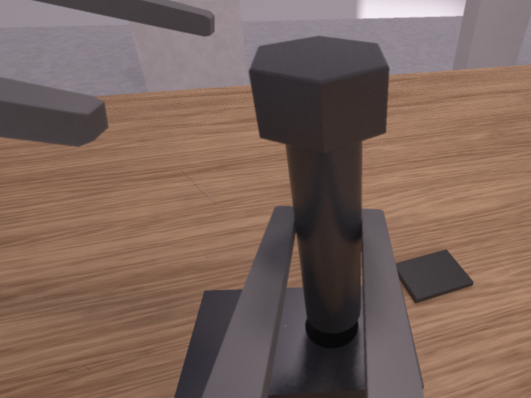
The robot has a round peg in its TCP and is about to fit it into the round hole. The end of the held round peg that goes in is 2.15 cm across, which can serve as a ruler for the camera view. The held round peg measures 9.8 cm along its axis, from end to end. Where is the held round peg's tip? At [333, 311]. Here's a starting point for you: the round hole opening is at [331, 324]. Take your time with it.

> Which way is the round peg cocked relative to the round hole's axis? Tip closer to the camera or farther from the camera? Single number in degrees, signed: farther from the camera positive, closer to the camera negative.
0

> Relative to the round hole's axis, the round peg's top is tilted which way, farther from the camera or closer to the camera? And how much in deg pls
0°

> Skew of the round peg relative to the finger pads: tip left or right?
right

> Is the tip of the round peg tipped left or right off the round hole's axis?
right

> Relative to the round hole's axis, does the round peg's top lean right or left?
left

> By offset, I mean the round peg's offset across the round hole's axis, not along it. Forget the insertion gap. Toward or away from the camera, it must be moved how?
Toward the camera
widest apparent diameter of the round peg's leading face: 49 px
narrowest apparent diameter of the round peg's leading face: 40 px
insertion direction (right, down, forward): [-0.05, 0.79, 0.61]
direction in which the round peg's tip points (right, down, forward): [0.00, 0.79, 0.62]
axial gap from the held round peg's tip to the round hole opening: 7.1 mm
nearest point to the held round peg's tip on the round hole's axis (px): [332, 313]
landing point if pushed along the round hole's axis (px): [333, 322]
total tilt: 3°
